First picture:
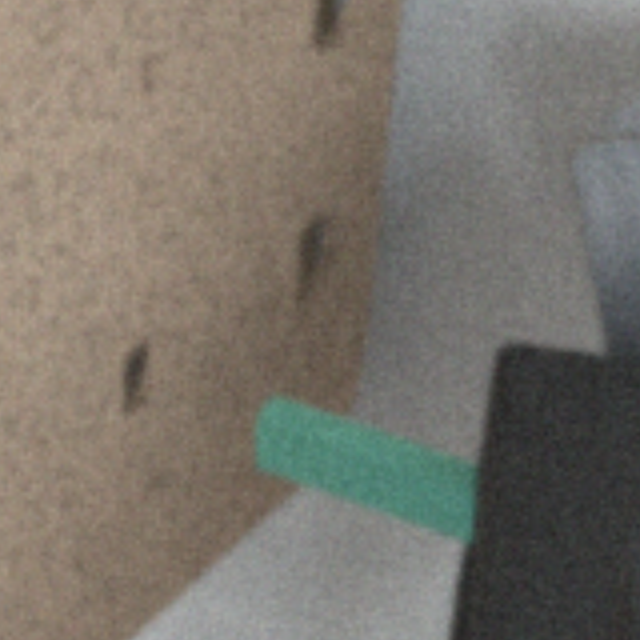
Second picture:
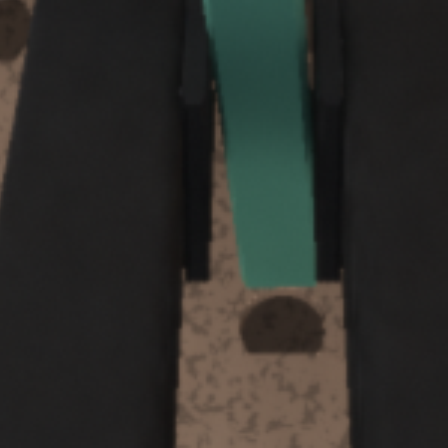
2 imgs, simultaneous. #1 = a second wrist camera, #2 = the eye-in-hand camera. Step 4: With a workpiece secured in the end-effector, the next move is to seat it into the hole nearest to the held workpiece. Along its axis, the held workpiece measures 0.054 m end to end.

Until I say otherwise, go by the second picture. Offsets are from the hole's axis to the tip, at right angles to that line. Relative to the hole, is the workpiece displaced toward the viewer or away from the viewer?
Toward the viewer
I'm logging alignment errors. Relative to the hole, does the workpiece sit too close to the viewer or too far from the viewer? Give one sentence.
It sits too close to the viewer.
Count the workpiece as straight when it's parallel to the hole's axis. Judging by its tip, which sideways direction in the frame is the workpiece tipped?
Right
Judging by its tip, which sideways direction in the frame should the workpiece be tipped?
Left
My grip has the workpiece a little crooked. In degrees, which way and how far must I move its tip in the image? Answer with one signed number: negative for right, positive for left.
1.6°
